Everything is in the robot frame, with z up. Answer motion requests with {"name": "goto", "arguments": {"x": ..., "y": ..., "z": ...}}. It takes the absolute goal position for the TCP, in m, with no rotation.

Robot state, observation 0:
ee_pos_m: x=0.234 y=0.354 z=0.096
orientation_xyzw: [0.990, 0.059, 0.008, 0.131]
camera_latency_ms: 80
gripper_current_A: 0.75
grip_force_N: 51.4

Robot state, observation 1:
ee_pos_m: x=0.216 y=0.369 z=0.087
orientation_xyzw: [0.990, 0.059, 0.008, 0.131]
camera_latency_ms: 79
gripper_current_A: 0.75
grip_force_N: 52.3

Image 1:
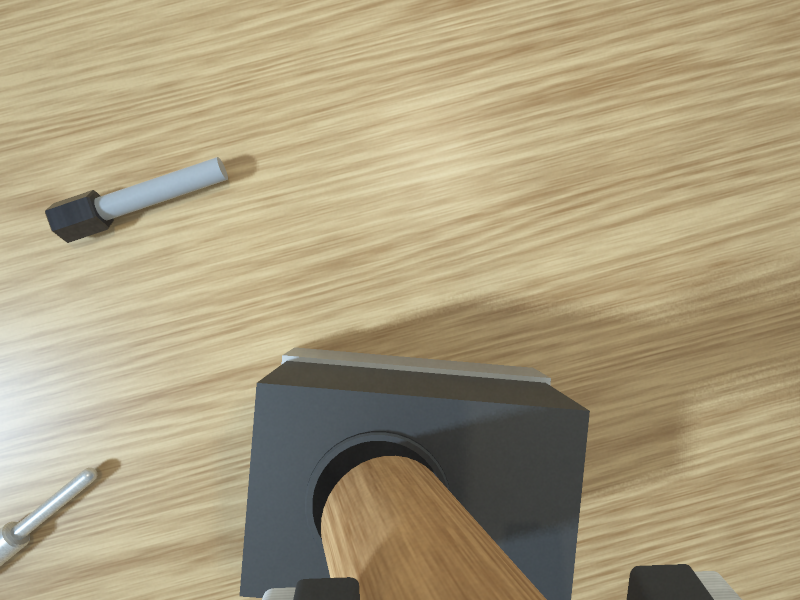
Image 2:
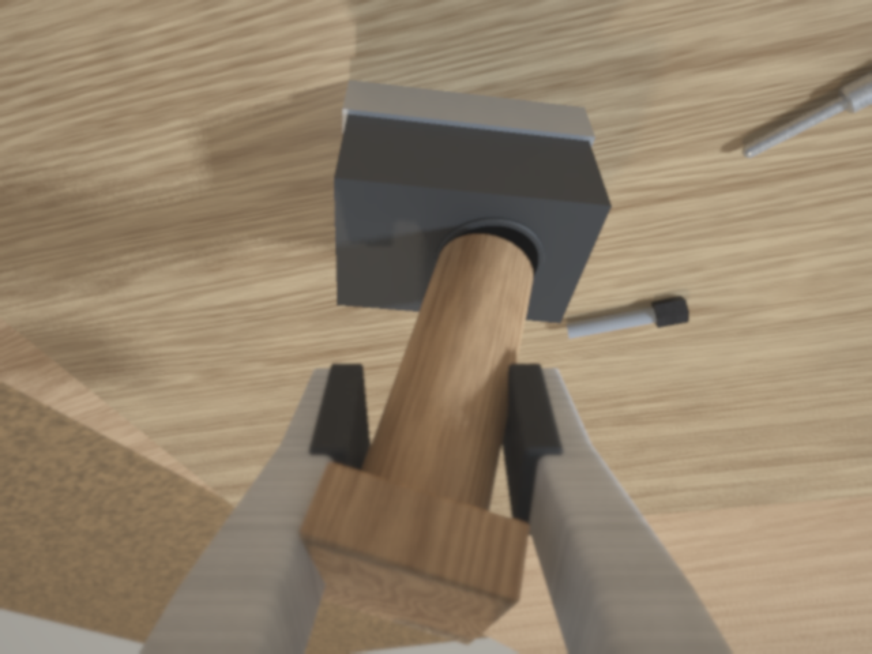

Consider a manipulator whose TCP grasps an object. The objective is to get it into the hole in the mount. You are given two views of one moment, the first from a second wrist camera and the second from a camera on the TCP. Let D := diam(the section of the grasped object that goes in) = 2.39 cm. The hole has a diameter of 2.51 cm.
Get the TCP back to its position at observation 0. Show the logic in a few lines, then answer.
Now at x=0.216 y=0.369 z=0.087
Move by x=0.018 y=-0.015 z=0.009
x: 0.216 + 0.018 = 0.234
y: 0.369 - 0.015 = 0.354
z: 0.087 + 0.009 = 0.096
Answer: {"name": "goto", "arguments": {"x": 0.234, "y": 0.354, "z": 0.096}}
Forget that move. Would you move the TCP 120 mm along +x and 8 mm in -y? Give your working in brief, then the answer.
Now at x=0.216 y=0.369 z=0.087
Move by x=0.120 y=-0.008 z=0.000
x: 0.216 + 0.120 = 0.336
y: 0.369 - 0.008 = 0.361
z: 0.087 + 0.000 = 0.087
Answer: {"name": "goto", "arguments": {"x": 0.336, "y": 0.361, "z": 0.087}}
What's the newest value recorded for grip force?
52.3 N
